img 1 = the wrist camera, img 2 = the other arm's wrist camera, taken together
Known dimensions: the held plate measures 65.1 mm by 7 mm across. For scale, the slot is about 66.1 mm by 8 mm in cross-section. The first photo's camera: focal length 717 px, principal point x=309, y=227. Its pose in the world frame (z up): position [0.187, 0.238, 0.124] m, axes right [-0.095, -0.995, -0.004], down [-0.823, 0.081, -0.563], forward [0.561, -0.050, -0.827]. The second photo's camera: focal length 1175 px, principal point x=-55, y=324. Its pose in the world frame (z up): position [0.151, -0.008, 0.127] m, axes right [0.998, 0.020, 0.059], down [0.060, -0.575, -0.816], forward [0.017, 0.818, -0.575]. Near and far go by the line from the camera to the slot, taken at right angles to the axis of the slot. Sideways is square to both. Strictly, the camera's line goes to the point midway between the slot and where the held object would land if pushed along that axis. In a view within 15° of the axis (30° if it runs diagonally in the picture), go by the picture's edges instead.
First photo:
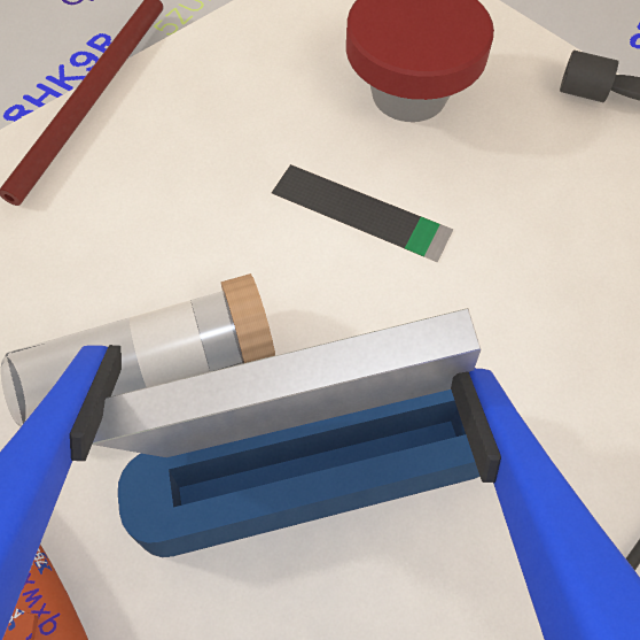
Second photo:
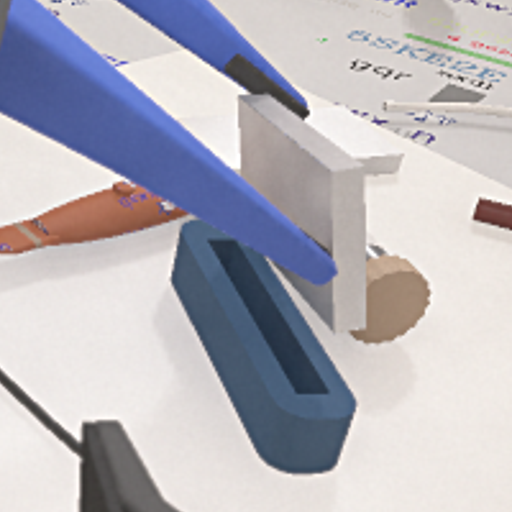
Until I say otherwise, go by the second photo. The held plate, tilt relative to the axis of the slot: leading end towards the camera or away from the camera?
towards

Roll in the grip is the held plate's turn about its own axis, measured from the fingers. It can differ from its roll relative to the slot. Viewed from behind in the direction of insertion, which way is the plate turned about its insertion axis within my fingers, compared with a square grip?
Anticlockwise

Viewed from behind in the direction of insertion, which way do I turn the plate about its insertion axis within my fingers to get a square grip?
Clockwise

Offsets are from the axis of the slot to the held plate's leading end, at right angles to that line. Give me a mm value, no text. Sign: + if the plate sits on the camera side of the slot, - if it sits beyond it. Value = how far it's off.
-3.9

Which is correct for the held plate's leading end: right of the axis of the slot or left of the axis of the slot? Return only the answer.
right

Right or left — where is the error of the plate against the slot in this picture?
Right

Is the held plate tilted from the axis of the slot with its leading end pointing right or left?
right

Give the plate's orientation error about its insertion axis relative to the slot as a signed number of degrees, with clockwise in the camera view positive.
3°

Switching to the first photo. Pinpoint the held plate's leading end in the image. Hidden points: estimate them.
x=312, y=405

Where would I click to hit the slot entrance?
x=323, y=450

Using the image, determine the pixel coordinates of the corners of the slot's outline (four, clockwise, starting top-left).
x=168, y=469, x=461, y=398, x=474, y=432, x=173, y=507

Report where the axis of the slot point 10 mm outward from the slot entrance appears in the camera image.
x=323, y=435

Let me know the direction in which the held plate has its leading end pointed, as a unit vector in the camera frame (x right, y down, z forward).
[0.15, 0.35, 0.92]

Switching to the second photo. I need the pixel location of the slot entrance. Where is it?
x=263, y=309

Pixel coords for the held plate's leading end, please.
x=298, y=275

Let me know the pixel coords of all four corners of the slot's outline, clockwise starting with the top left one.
x=207, y=239, x=235, y=239, x=330, y=393, x=296, y=394

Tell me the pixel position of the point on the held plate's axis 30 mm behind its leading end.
x=295, y=156

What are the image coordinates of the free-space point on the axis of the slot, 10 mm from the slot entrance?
x=272, y=275

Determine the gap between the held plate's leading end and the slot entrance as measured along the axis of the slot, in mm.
9.5 mm

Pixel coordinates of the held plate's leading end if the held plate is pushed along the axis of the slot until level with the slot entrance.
x=289, y=307

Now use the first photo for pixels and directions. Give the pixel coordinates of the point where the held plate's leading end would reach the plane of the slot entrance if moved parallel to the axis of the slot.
x=312, y=420

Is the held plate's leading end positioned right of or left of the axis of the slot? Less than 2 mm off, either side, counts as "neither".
left

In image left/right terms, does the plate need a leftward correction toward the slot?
No

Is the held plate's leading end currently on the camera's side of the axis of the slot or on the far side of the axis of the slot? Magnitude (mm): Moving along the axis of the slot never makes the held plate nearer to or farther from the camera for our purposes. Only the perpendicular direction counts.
far side, 6.6 mm

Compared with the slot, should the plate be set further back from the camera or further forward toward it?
Further forward
